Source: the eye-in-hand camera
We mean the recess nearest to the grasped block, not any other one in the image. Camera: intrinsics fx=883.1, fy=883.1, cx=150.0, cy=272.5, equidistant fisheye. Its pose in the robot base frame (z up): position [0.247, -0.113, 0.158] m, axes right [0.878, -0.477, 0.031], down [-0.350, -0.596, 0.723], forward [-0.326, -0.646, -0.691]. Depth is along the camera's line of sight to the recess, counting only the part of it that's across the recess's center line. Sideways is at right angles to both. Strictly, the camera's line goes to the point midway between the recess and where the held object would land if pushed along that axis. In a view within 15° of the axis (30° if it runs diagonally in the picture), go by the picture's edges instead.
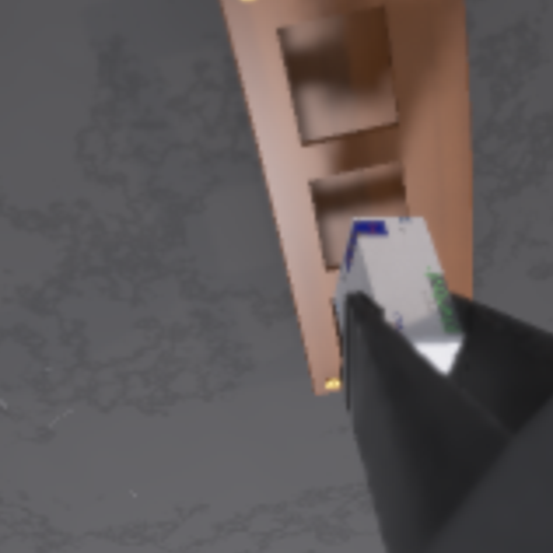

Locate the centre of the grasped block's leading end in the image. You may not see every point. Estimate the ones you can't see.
(375, 255)
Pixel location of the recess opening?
(362, 219)
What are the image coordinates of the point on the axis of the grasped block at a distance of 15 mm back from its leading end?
(391, 309)
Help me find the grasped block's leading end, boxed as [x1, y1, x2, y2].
[337, 217, 416, 290]
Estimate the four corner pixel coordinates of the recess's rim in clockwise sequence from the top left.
(307, 180), (402, 160), (410, 254), (325, 272)
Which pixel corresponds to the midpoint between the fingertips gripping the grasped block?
(397, 336)
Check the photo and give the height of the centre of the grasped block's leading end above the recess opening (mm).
15 mm
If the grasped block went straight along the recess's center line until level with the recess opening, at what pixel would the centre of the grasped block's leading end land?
(361, 206)
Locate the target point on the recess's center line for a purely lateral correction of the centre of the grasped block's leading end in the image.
(376, 268)
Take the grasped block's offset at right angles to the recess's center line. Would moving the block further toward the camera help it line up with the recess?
No
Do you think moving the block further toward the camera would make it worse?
Yes
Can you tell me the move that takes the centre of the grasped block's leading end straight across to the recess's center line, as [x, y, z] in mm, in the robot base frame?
[-1.1, -4.0, 0.0]
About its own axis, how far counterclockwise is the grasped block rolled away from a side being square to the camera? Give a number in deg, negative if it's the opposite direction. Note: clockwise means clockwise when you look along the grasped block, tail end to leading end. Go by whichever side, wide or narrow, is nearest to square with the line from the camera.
-23
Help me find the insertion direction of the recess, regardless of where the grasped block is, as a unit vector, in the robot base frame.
[0.00, 0.00, -1.00]
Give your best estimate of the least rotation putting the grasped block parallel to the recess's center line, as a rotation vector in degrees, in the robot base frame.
[0, 0, 0]
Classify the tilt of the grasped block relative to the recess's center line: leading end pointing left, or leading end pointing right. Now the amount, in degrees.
0 deg
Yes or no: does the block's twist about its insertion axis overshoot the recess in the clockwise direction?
Yes
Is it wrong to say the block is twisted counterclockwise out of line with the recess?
Yes
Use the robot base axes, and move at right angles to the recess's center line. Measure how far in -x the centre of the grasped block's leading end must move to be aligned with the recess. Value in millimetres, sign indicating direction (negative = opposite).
1
